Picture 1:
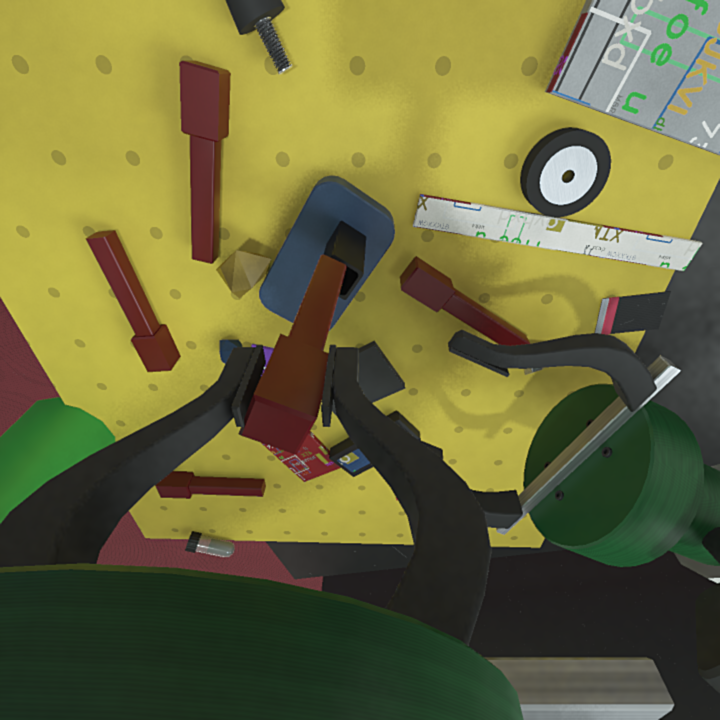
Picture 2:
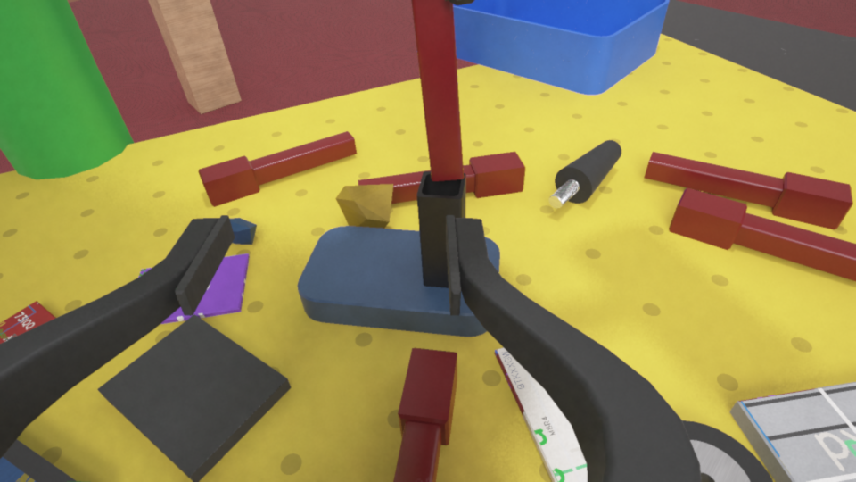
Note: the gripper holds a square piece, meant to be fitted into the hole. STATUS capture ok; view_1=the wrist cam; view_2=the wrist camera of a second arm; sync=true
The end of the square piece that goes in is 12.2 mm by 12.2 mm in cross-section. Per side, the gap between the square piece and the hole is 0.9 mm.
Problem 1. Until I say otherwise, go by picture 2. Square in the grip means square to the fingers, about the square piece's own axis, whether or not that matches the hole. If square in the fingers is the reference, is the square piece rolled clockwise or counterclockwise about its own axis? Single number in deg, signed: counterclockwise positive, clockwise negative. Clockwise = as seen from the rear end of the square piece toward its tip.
-25
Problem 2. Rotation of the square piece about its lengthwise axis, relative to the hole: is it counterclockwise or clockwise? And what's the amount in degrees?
8° counterclockwise
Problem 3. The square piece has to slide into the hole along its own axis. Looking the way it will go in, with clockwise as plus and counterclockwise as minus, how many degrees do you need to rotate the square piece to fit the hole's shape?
+8°
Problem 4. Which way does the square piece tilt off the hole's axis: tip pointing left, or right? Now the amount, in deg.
3° right
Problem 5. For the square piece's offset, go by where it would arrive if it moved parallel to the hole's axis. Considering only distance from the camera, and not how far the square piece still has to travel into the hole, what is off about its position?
It is too far from the camera
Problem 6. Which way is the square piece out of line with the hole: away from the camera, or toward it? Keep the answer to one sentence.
It is out of line away from the camera.
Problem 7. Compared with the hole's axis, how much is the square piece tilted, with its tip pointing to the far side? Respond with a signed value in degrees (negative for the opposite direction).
-2
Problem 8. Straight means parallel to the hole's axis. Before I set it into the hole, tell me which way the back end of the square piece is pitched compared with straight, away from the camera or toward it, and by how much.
Away from the camera by 2°
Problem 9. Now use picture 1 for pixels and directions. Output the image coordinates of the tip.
x=329, y=271
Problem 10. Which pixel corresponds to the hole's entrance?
x=339, y=278
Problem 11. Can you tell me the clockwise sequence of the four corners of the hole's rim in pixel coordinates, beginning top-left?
x=333, y=257, x=360, y=274, x=344, y=297, x=318, y=282
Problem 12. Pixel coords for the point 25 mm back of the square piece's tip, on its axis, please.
x=319, y=299
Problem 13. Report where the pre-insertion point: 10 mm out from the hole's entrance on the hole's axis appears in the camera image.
x=337, y=288
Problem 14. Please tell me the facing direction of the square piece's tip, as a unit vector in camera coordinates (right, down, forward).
[0.08, -0.62, 0.78]
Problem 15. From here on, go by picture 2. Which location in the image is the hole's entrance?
x=441, y=184
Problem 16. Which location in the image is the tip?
x=447, y=171
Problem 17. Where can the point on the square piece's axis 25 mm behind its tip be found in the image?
x=442, y=110
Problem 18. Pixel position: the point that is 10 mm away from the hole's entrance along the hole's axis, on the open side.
x=441, y=162
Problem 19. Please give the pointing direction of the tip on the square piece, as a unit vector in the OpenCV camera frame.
[0.10, 0.77, 0.63]
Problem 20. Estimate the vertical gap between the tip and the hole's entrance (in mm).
2.1
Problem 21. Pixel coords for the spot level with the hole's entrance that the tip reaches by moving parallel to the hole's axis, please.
x=447, y=176
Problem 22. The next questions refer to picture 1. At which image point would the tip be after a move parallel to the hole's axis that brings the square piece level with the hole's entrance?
x=329, y=269
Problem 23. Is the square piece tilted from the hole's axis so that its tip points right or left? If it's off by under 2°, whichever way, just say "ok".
right
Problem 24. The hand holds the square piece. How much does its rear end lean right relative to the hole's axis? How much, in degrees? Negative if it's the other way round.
-3
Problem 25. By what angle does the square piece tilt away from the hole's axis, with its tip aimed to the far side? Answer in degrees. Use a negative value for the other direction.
-3
